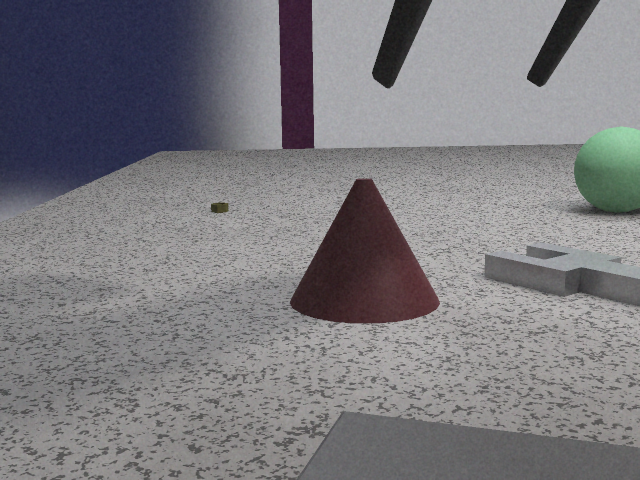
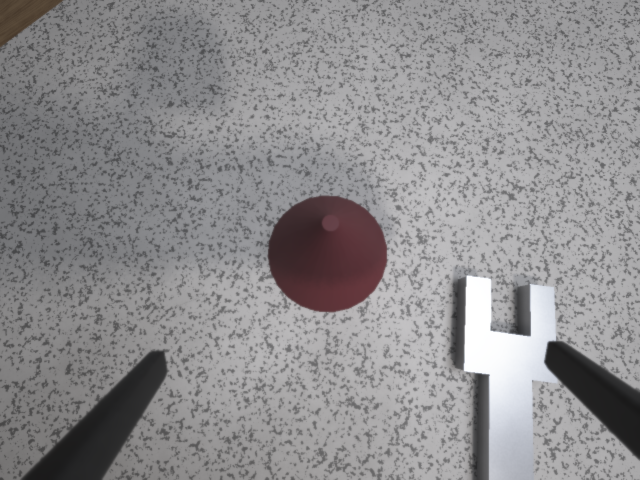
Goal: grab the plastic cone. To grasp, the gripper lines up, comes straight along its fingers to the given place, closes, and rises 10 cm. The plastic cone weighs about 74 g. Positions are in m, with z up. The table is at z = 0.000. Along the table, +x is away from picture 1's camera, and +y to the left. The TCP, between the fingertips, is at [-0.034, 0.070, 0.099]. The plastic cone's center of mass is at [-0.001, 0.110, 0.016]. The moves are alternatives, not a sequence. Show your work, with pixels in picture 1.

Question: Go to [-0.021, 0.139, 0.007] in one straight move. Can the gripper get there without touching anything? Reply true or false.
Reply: Path of the gripper's tip: [467, 83] to [301, 298]
Height above the table: 0.099 m to 0.007 m
After 0.097 m, a finger hits the plastic cone at [404, 252].
Answer: false

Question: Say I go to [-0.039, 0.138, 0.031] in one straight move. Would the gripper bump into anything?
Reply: Path of the gripper's tip: [467, 83] to [302, 254]
Height above the table: 0.099 m to 0.031 m
After 0.087 m, a finger hits the plastic cone at [392, 217].
Answer: Yes
